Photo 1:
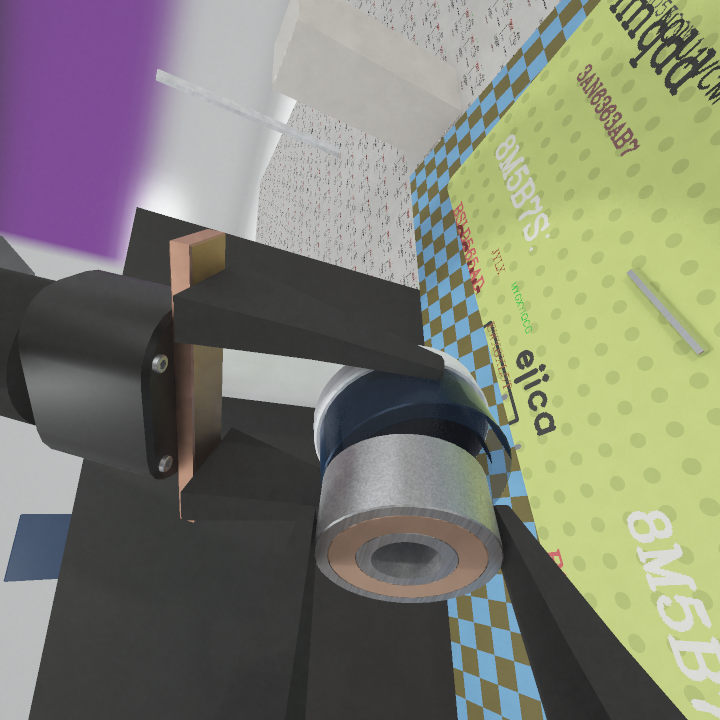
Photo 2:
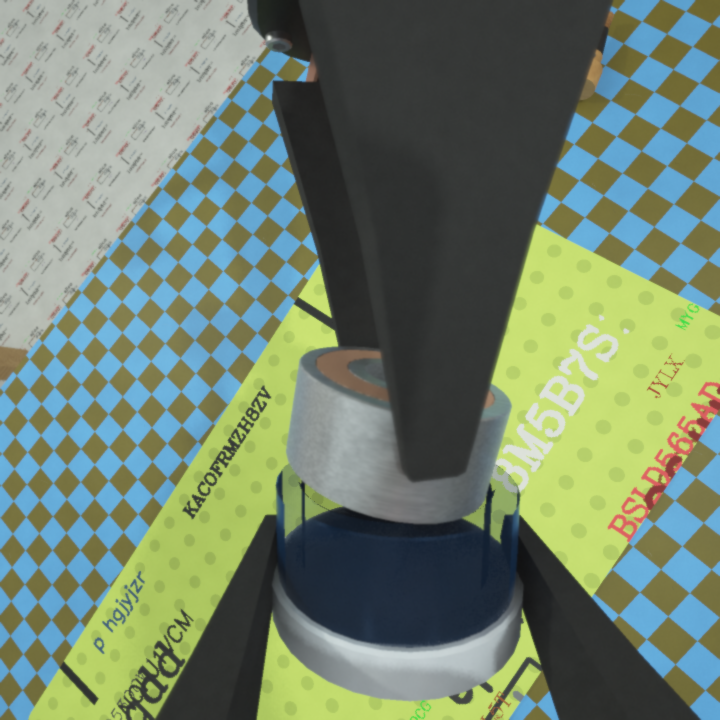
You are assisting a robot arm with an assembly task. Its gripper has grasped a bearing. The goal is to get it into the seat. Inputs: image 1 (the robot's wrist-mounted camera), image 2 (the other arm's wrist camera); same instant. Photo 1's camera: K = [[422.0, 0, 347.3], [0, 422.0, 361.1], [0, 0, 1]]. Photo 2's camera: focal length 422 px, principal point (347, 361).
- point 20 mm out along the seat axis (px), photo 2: (395, 383)
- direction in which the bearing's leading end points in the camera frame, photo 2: [-0.17, 0.95, 0.26]
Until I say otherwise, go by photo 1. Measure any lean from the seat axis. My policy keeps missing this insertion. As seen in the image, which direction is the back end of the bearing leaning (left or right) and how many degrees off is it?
Left, 11 degrees
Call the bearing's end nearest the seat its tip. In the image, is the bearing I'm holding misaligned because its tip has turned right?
Yes
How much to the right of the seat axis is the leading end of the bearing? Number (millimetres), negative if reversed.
-4
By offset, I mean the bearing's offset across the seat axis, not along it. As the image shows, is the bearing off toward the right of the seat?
No
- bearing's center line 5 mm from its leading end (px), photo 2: (390, 436)
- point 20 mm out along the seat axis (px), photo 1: (439, 547)
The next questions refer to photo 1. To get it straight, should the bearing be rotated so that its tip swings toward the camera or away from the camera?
Away from the camera
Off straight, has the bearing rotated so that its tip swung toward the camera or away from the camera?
Toward the camera
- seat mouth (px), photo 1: (417, 481)
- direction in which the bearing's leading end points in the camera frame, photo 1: [0.07, -0.61, 0.79]
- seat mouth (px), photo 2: (394, 474)
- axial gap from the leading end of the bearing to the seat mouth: 6 mm
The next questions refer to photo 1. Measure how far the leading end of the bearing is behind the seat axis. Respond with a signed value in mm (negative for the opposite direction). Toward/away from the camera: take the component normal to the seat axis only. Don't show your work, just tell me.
-5
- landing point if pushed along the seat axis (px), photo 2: (384, 486)
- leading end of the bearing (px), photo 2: (385, 459)
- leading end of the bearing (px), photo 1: (403, 489)
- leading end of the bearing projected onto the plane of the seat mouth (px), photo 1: (398, 473)
